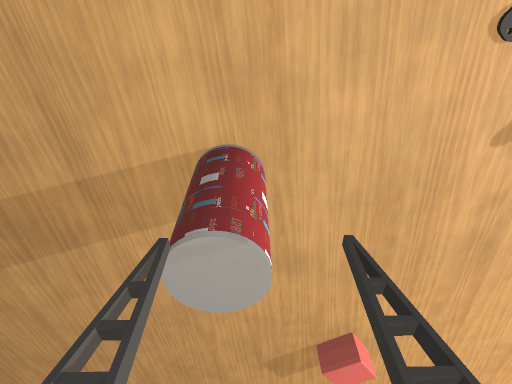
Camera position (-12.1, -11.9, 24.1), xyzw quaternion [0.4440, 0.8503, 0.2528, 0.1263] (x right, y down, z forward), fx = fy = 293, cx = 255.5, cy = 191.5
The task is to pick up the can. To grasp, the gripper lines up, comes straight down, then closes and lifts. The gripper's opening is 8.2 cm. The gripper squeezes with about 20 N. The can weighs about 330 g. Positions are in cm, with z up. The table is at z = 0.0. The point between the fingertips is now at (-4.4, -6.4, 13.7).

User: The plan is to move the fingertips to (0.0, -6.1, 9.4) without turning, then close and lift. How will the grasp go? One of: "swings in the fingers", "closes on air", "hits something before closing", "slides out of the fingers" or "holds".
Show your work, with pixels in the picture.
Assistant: Open fingertips: (159, 240) and (282, 239)
Their height above the table: 9.4 cm
Way in: clear.
The fingers overlap it by 2.8 cm from their tips.
Width at the pads: 6.5 cm
Once gripped, the pads press on it head-on.
Weight: about 330 g
Center of mass: (225, 216), 0.5 cm horizontally from the middle of where it's gripped
The pads can hold that.
Answer: holds

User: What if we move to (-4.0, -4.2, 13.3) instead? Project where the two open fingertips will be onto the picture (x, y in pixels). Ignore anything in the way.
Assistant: (205, 260) and (364, 258)

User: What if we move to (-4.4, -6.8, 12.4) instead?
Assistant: (167, 221) and (330, 219)
